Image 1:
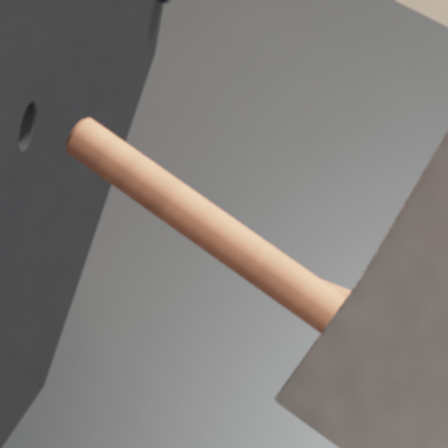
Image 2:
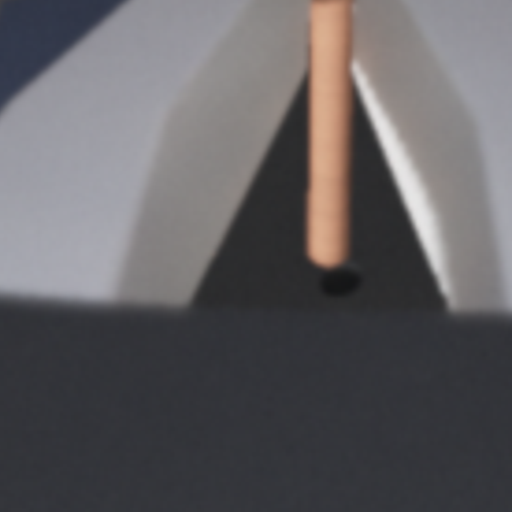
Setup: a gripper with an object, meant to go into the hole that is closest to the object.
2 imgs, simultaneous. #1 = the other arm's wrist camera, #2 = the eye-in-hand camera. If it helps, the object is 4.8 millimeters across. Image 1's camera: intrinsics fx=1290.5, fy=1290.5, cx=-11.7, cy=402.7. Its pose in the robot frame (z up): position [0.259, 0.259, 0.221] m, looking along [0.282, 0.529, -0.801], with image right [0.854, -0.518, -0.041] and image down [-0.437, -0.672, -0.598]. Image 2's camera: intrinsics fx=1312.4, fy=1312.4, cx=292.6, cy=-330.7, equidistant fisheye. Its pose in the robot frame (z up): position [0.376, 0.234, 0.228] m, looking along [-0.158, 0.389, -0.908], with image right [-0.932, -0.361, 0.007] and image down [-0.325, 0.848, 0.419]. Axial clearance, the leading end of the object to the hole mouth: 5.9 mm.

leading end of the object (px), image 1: (75, 133)
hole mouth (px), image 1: (27, 126)
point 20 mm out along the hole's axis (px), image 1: (192, 164)
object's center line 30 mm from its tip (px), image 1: (288, 283)
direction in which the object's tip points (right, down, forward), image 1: [-0.78, -0.60, 0.19]
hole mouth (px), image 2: (341, 279)
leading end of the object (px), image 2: (329, 256)
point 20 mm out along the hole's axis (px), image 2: (297, 182)
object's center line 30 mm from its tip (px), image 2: (332, 50)
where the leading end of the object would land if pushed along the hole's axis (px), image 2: (341, 283)
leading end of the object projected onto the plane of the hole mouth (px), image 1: (27, 122)
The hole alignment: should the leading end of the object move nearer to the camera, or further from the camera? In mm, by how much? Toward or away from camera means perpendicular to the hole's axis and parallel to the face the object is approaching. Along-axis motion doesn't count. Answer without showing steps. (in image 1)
0 mm
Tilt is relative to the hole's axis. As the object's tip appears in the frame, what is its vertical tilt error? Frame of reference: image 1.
Tip tilted up
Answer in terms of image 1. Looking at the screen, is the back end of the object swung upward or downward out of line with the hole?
downward
